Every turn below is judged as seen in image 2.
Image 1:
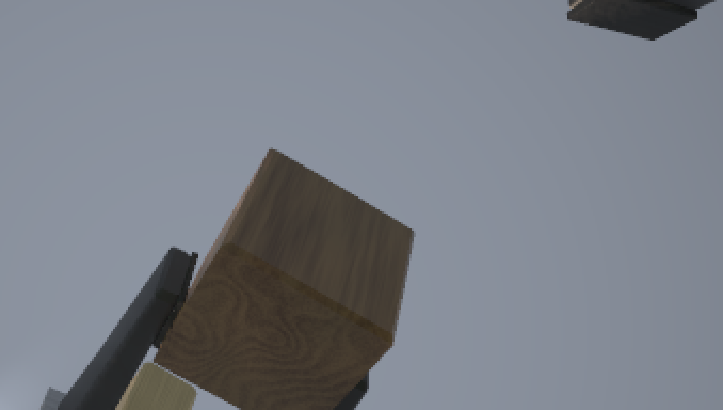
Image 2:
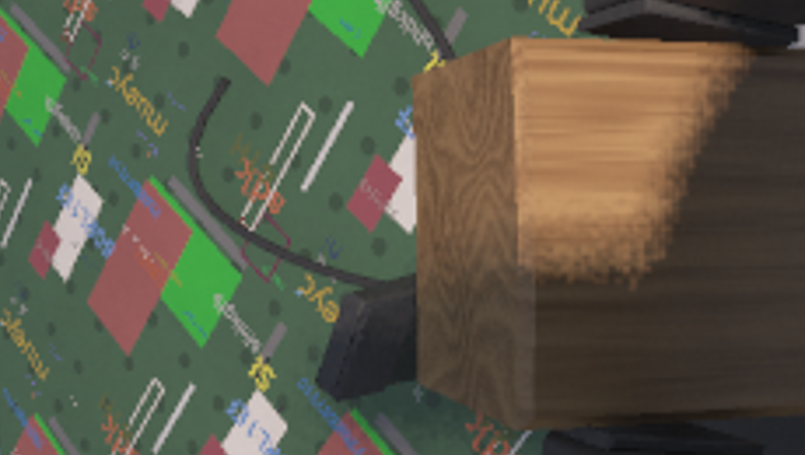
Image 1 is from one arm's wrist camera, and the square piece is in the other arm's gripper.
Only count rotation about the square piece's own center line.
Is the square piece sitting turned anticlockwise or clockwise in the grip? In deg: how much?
6.9° anticlockwise

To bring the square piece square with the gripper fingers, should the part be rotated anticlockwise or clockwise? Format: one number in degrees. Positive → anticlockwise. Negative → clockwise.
-6.9
